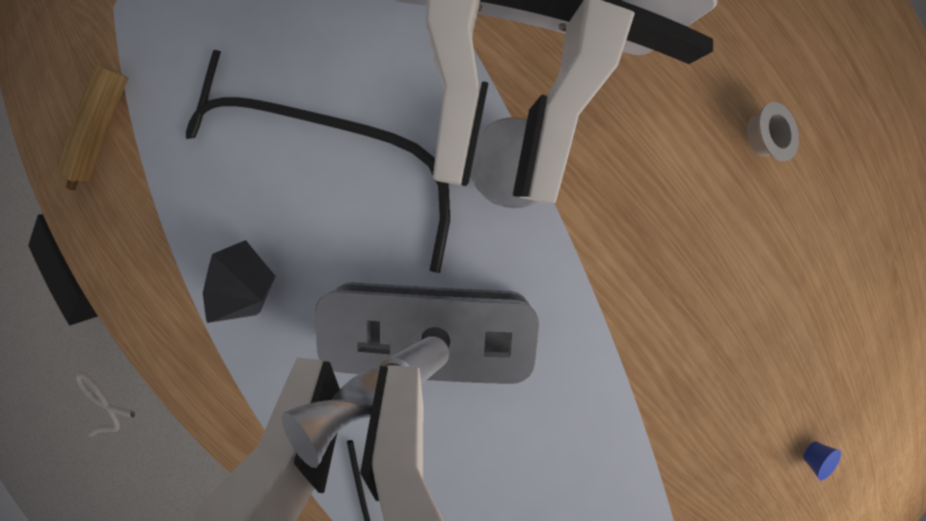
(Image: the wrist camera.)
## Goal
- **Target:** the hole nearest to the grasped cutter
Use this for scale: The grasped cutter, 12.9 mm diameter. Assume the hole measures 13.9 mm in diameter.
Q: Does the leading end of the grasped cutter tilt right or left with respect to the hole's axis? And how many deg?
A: 15° right
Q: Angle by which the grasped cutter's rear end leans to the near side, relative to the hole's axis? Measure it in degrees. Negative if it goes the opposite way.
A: +3
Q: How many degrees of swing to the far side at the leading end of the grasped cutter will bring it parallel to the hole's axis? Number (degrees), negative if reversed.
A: -3
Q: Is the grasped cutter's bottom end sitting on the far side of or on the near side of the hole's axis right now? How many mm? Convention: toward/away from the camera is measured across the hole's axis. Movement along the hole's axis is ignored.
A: 4 mm to the near side
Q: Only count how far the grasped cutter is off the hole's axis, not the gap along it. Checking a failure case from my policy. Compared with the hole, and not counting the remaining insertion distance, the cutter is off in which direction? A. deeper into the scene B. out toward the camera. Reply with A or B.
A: B
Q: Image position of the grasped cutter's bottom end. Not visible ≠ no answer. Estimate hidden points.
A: [434, 351]
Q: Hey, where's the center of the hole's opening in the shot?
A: [435, 341]
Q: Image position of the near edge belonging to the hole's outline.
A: [438, 327]
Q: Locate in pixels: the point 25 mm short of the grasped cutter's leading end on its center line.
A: [411, 367]
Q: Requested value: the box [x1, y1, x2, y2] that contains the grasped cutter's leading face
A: [422, 339, 446, 364]
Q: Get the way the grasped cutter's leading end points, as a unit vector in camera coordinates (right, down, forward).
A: [0.24, 0.00, 0.97]
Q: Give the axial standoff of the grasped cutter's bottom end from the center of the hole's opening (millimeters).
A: 24
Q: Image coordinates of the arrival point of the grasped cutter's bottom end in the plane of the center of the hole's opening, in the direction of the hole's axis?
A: [438, 334]
